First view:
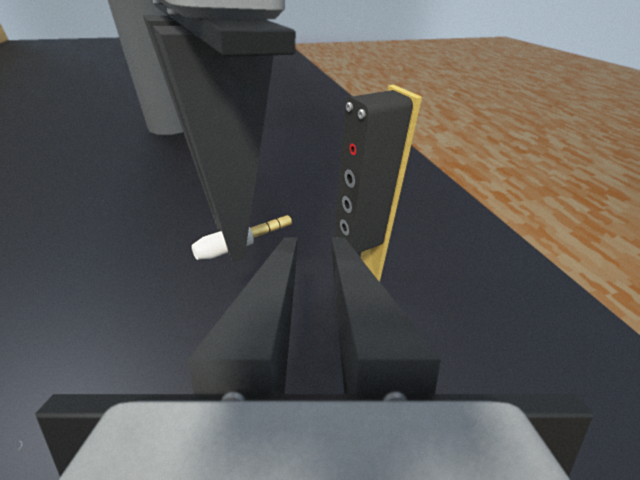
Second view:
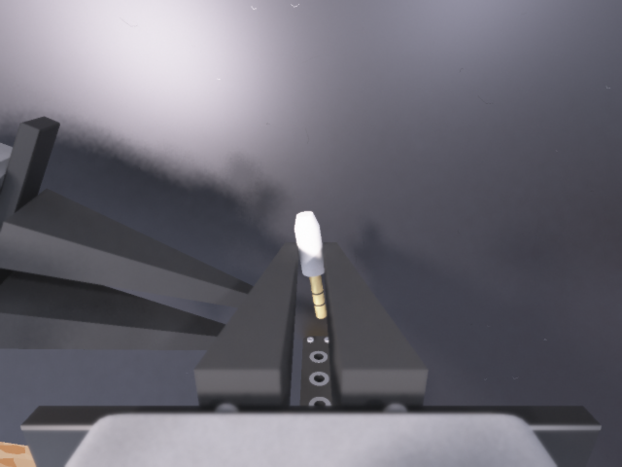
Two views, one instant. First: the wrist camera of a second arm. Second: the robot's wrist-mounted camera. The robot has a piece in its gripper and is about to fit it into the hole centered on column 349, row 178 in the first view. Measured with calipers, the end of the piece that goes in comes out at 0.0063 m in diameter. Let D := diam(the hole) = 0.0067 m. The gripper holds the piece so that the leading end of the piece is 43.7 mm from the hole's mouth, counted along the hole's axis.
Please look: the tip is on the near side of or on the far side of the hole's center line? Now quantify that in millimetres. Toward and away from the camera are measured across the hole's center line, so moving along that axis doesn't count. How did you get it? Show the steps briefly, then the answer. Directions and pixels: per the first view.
The first view: tip at (289, 219), hole at (349, 178)
The second view: tip at (321, 316), hole at (319, 405)
Let g be the gap along the axis, d the offset away from the first view's camera, and s the offset downward in the first view
s ≈ 15.1 mm
In the first view it looks 44.2 mm out along the axis: 0.86 g + 0.51 d - 0.02 s = 44.2
In the second view it looks 0.6 mm across the axis (right is positive): 0.77 d - 0.64 s = 0.6
Solving: g = 43.8 mm, d = 13.3 mm
=> 13.3 mm to the far side
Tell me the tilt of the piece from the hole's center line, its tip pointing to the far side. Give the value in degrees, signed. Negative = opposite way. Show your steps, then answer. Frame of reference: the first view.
If it were straight, the piece would be seen about 72° from end-on
It's seen about 62° from end-on
Its rear end leans 72 - 62 = 10° to the near side, so its tip points to the far side
=> 10
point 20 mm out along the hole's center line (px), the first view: (323, 185)
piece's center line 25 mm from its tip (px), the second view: (315, 278)
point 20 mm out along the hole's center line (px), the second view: (320, 375)
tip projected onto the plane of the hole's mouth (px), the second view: (321, 379)
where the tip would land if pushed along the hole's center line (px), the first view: (346, 202)
